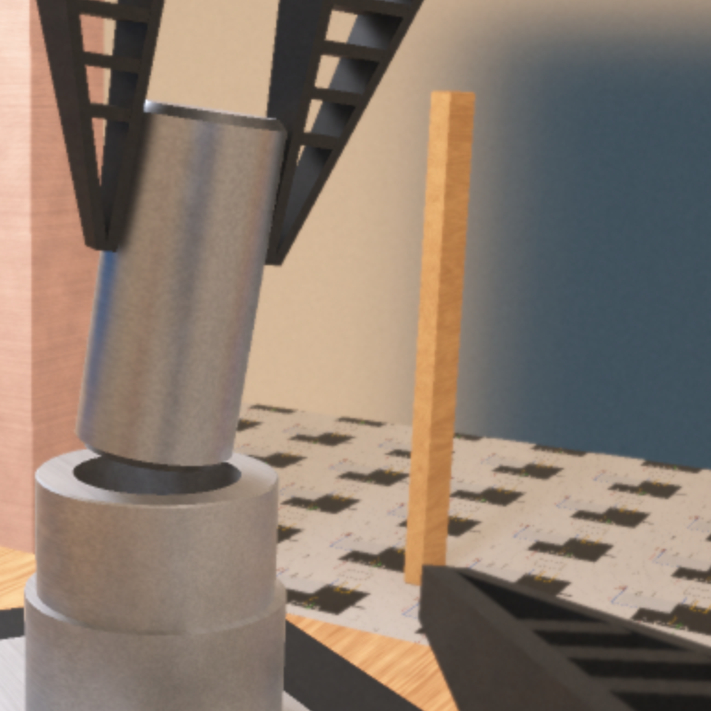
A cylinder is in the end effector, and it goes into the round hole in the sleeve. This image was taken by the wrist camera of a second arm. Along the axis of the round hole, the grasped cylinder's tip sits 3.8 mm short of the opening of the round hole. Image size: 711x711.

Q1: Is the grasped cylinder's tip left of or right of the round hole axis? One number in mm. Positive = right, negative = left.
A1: -0.9
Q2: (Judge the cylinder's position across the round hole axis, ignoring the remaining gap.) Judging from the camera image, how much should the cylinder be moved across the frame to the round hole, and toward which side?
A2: 0.9 mm toward the right
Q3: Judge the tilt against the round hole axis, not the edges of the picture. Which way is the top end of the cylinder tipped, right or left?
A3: It's tipped right.
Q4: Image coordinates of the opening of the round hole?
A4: x=157, y=472
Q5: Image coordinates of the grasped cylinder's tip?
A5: x=152, y=450
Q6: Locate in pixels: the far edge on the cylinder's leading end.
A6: x=152, y=433
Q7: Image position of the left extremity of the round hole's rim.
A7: x=72, y=470
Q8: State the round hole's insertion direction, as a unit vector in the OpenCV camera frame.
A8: [-0.01, 0.97, 0.22]
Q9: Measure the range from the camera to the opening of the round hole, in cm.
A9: 24.7 cm
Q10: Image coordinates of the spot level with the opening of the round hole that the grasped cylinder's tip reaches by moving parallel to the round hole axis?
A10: x=152, y=471
